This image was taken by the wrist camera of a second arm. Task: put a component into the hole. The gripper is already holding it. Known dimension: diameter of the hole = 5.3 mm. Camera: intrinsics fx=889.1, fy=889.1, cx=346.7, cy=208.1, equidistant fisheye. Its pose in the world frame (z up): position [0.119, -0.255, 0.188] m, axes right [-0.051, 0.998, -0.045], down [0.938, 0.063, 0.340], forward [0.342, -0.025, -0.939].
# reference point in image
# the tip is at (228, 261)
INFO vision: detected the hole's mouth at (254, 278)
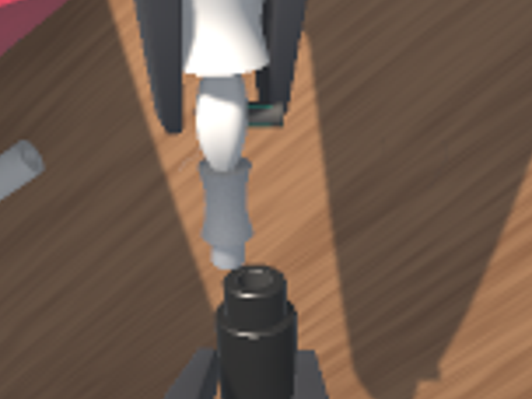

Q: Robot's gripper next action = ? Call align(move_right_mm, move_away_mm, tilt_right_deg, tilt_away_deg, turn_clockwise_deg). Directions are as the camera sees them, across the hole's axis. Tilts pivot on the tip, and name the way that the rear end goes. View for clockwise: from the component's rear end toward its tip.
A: align(3.8, -5.2, 0, 0, 0)

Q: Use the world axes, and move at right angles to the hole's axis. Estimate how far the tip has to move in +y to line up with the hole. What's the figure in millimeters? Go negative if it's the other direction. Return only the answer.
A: 4.6

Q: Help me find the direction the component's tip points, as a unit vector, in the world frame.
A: [0.99, 0.03, -0.12]

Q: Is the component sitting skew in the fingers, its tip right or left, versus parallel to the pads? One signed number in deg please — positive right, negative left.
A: 0

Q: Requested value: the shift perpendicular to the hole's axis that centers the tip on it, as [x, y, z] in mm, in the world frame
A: [0.4, 4.6, 4.5]

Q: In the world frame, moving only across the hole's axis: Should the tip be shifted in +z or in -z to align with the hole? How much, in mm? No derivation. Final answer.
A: +z, 4.5 mm

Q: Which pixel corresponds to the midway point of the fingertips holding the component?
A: (221, 122)

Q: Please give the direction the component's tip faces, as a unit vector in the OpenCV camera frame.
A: [-0.02, 0.89, 0.45]

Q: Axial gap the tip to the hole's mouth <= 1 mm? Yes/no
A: yes

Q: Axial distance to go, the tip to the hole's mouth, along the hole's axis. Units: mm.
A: 0.2 mm

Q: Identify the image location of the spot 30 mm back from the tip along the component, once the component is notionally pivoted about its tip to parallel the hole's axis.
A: (220, 75)

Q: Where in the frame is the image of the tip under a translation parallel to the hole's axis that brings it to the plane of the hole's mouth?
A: (228, 262)
